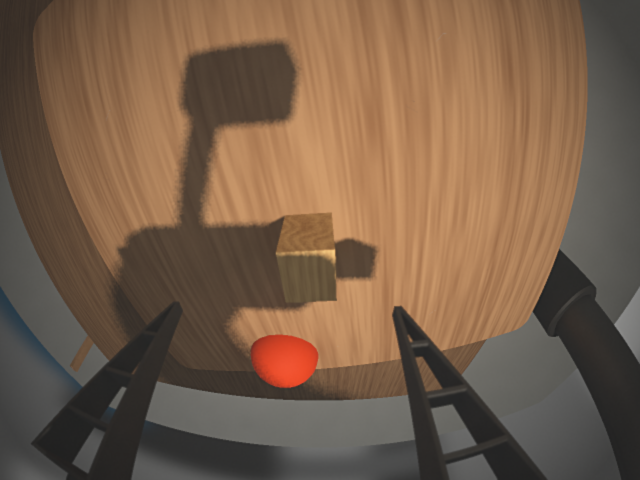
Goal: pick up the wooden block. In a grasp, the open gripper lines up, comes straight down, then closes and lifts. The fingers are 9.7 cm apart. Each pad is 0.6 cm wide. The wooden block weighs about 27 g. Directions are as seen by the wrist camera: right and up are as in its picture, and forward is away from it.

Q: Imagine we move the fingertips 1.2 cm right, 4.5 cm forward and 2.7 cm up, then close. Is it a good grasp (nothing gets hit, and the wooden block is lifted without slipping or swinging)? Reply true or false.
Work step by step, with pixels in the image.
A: Open fingertips: (232, 246) and (393, 245)
Their height above the table: 2.1 cm
Way in: clear.
The fingers overlap it by 2.0 cm from their tips.
Width at the pads: 2.9 cm
Once gripped, the pads press on it head-on.
Weight: about 27 g
Center of mass: (309, 256), 0.7 cm horizontally from the middle of where it's gripped
The pads can hold that.
Answer: true

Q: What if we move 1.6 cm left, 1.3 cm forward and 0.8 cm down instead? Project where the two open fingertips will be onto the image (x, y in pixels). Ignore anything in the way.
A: (168, 312) and (352, 321)

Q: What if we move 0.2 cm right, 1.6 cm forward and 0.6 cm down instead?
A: (200, 309) and (387, 312)

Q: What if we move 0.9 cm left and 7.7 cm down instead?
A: (188, 430) and (362, 443)
